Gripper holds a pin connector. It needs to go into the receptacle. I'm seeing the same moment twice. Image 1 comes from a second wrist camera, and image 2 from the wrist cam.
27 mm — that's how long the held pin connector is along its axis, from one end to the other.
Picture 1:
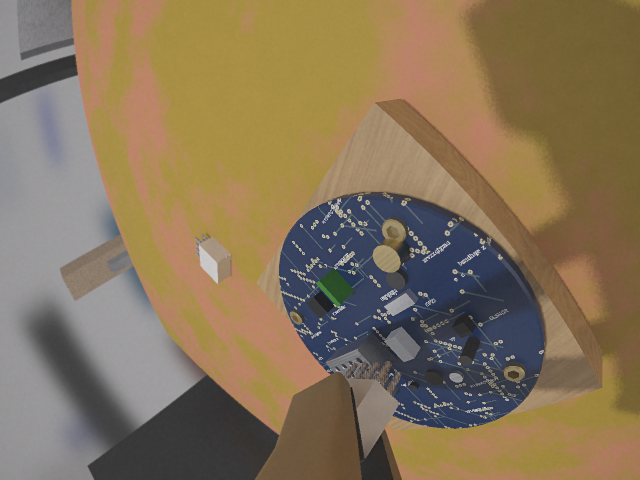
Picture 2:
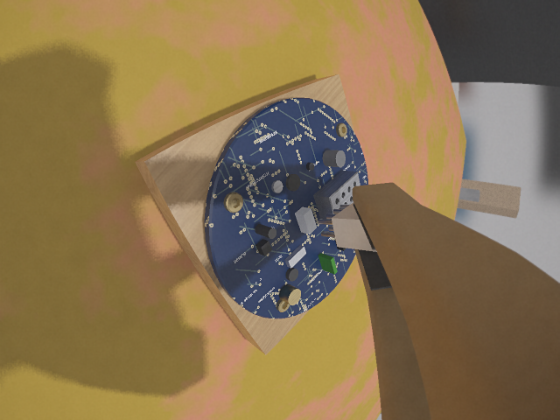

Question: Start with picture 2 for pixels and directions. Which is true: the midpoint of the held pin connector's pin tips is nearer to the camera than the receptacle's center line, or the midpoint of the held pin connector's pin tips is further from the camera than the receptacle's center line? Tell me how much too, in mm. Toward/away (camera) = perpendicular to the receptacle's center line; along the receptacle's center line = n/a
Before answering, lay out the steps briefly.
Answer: Picture 2: tip at [332, 219], receptacle at [347, 197]
Picture 1: tip at [376, 369], receptacle at [352, 370]
Let g be the gap along the axis, d the offset away from picture 2's camera, and s the offset downward in picture 2
s ≈ 10.6 mm
In picture 2 it looks -4.8 mm out along the axis: 0.84 g + 0.54 d - 0.03 s = -4.8
In picture 1 it looks 5.4 mm across the axis (right is positive): -0.82 d - 0.57 s = 5.4
Solving: g = 3.6 mm, d = -14.0 mm
Final answer: Nearer, 14.0 mm
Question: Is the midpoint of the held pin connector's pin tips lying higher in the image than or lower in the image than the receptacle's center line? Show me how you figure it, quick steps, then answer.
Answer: Tip at [332, 219], receptacle at [347, 197]
Gap along the axis ≈ 3.6 mm
Pushed straight in, it lands at [325, 218]
Its miss has a component of 24.8 px toward the bottom of the picture
Scale that way ≈ 2.35 px/mm
Offset = 24.8 / 2.35 = 10.6 mm
Final answer: Lower
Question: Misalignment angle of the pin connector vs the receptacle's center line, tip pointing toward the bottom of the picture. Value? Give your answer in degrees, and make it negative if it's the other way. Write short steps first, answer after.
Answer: Tip at [332, 219]
10 mm back along its center line: [353, 220]
If it were straight, that would be at [353, 224]
The difference has a component of 3.5 px toward the top of the picture
At about 2.67 px/mm, that's 3.5 / 2.67 = 1.3 mm
Its back end leans asin(1.3 / 10) = 7° that way, so its tip points toward the bottom of the picture
Final answer: 7
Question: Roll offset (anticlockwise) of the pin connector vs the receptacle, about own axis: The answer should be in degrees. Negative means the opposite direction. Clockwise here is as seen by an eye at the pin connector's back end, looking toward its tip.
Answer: -11
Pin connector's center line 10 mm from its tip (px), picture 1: [359, 395]
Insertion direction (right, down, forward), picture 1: [0.61, -0.44, 0.66]
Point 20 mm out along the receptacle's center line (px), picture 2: [388, 203]
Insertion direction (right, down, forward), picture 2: [-0.67, -0.15, 0.73]
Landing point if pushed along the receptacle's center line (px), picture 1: [382, 361]
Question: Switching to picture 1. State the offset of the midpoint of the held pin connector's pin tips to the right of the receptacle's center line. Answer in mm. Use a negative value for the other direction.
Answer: 5.9
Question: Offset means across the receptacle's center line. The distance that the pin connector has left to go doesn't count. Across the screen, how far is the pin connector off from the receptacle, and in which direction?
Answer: 5.9 mm to the right
